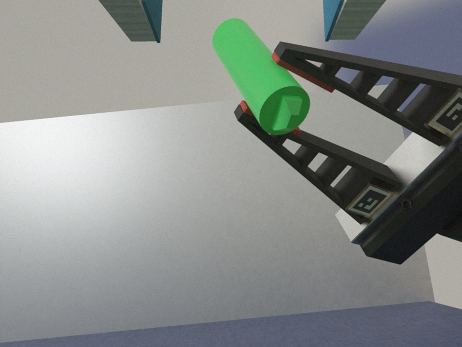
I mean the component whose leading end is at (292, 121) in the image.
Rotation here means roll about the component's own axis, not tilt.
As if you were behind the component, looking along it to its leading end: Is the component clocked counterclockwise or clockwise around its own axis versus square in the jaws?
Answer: clockwise
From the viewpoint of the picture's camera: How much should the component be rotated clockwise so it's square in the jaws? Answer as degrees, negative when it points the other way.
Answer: 19
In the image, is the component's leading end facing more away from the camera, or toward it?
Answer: toward
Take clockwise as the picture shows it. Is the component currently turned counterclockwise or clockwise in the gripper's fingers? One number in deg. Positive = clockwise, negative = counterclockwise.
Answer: -19
